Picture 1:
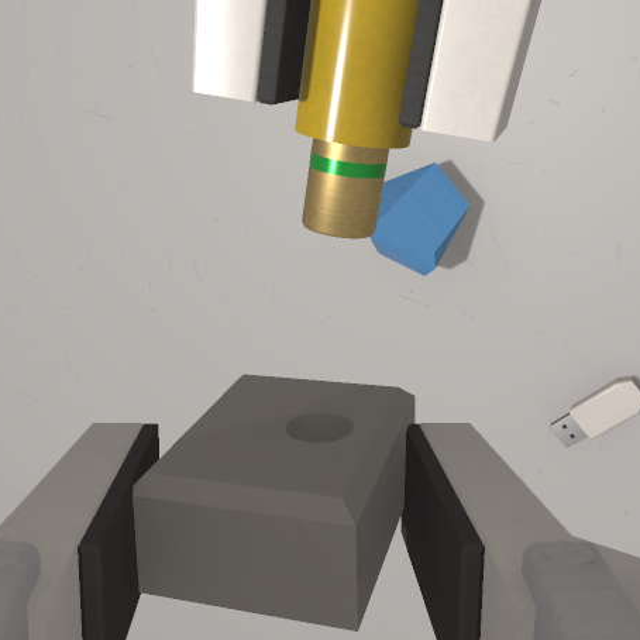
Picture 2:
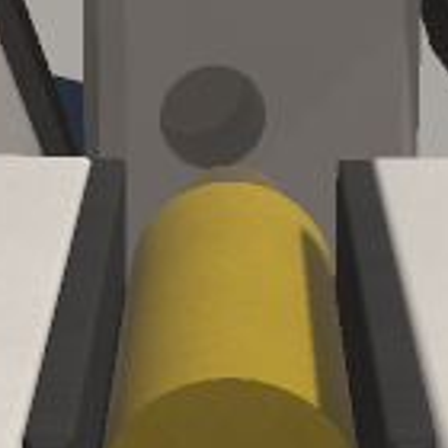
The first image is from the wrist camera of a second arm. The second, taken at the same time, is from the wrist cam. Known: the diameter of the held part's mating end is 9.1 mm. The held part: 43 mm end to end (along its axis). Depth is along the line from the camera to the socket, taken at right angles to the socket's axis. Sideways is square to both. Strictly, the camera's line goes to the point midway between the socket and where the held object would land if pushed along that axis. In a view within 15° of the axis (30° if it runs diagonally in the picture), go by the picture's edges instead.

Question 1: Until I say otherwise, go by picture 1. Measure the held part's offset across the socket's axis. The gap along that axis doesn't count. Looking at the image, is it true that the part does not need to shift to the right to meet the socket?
Yes
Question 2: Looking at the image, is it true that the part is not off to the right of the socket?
No
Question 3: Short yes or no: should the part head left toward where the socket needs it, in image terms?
Yes
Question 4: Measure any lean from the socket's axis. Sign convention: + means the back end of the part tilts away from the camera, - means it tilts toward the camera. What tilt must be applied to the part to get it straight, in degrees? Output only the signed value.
+2
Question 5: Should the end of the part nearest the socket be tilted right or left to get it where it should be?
right
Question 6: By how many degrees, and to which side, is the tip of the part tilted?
10° to the left
